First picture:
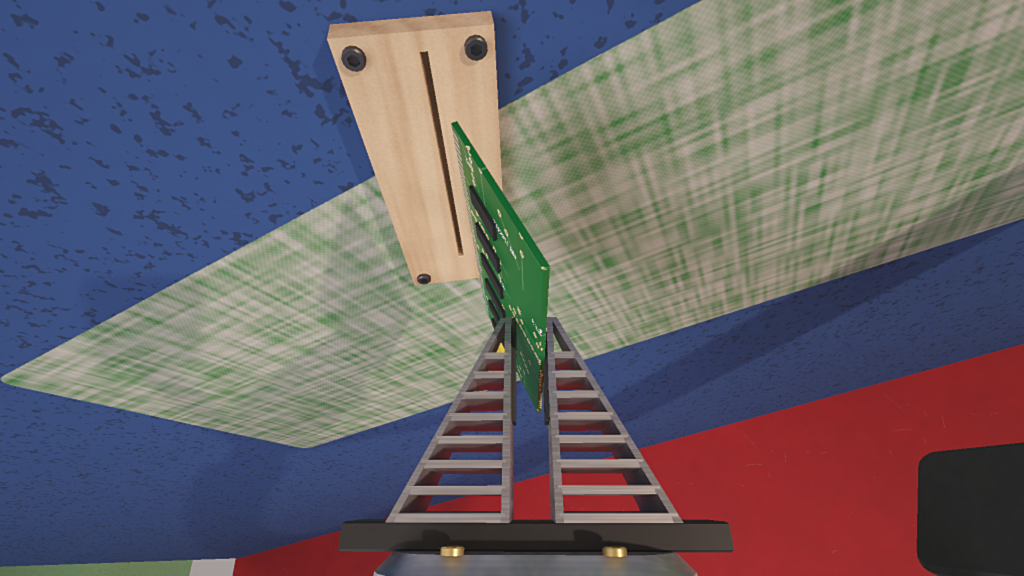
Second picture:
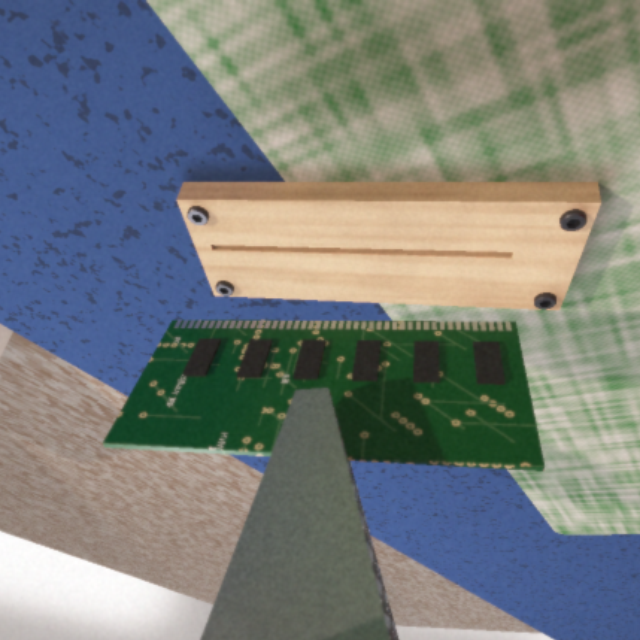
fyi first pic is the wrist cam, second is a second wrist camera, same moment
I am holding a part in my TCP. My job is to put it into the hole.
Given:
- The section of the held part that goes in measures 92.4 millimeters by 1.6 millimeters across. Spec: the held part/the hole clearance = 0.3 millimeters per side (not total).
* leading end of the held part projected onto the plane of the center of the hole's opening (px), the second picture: (348,233)
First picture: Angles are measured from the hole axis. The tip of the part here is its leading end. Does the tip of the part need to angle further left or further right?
Further right
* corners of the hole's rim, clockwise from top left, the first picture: (421,58), (428,58), (463,253), (458,254)
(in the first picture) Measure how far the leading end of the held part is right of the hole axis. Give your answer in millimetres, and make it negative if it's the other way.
8
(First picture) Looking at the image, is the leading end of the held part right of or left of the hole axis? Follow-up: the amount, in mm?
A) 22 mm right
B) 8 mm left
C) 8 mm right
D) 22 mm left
C
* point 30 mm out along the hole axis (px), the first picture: (451,239)
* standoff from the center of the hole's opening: 33 mm
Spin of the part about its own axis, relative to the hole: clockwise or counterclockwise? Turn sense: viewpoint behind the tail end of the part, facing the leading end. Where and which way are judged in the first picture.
counterclockwise
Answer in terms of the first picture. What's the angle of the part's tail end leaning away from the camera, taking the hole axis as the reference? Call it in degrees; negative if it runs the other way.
1
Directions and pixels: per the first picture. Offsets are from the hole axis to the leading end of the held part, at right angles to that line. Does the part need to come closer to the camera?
No.
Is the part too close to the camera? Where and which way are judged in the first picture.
Yes.
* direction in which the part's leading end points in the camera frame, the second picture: [0.17, -0.63, 0.76]
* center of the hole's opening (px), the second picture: (354,251)
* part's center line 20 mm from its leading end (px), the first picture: (500,287)
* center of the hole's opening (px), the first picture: (447,178)
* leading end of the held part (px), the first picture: (475,241)
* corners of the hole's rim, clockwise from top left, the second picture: (216,245), (507,252), (506,257), (218,250)
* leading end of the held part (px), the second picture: (333,322)
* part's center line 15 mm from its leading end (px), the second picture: (326,357)
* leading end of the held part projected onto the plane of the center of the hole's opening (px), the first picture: (467,172)
